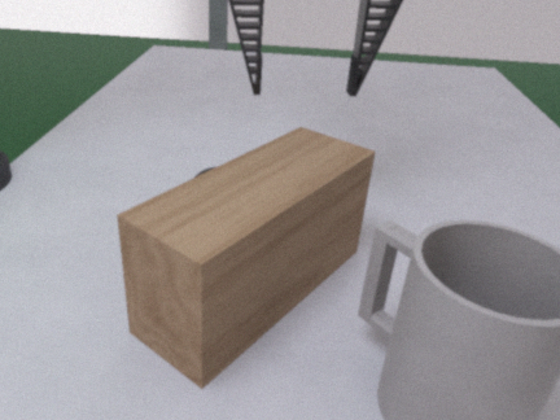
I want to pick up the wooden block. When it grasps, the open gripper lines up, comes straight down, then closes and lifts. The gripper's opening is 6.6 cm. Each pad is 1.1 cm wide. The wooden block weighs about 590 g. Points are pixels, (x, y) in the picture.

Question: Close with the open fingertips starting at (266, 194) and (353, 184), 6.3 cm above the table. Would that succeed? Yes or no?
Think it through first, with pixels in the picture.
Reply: Way in: a finger hits the wooden block at (362, 156).
Answer: No
